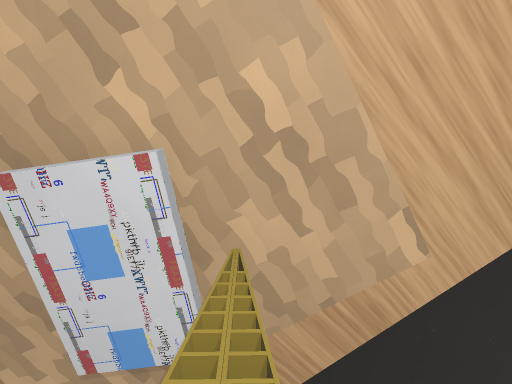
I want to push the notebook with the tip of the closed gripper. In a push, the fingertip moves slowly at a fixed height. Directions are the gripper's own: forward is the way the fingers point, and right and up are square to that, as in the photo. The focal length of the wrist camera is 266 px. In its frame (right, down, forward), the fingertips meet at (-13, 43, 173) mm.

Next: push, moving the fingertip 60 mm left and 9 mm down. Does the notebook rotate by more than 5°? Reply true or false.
false

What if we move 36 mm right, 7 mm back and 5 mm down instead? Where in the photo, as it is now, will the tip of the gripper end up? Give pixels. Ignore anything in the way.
(293, 271)

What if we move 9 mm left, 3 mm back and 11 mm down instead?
(222, 275)
